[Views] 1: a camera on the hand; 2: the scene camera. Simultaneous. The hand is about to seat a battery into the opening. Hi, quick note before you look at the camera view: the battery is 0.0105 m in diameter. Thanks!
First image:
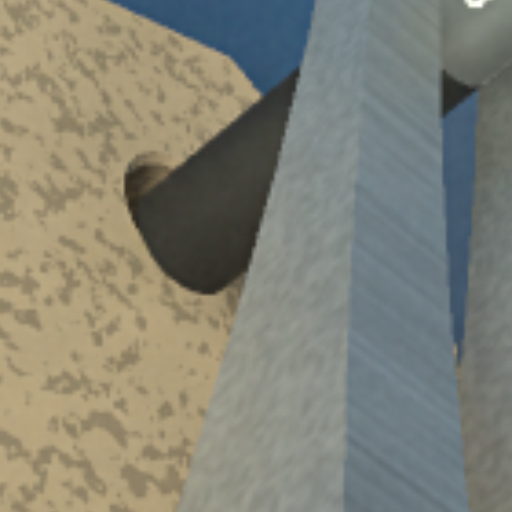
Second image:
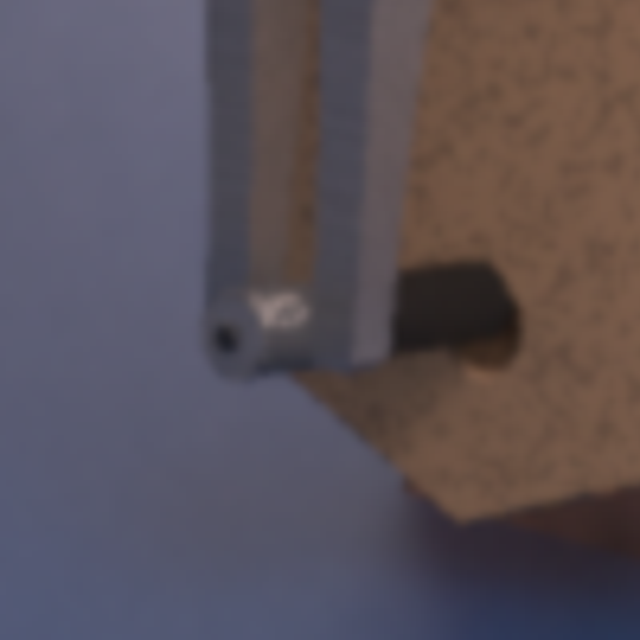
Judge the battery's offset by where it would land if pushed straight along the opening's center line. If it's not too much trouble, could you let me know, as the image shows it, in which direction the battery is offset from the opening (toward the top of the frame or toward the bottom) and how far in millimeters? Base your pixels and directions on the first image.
Toward the bottom of the frame, 2 mm
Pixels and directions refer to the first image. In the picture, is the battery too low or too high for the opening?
It's too low in the picture.
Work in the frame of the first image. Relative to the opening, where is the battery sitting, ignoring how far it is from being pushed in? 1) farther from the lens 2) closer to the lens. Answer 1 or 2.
2
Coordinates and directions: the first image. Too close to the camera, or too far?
Too close.
